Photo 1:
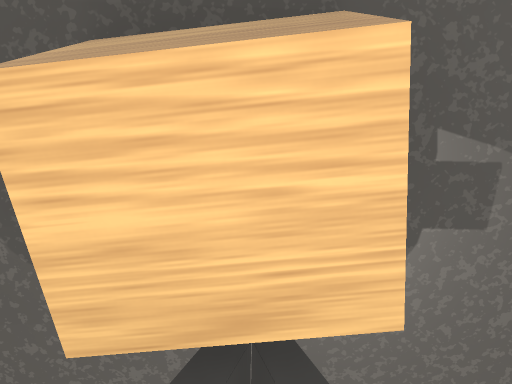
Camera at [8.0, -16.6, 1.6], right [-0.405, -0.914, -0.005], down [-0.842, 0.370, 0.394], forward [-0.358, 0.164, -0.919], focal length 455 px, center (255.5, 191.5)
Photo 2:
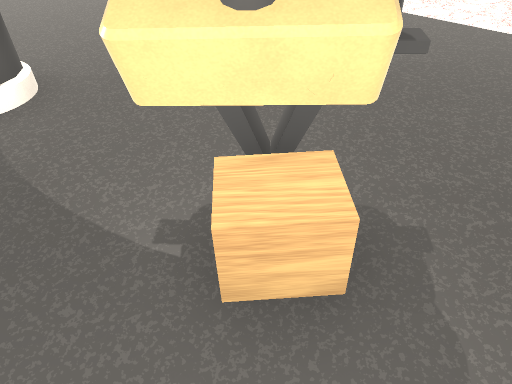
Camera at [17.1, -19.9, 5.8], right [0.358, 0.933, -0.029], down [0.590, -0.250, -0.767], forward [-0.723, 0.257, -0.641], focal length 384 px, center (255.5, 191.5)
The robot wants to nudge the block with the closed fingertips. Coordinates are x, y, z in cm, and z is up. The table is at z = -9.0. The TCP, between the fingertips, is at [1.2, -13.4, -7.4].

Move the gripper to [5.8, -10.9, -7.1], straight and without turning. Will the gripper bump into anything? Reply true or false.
true
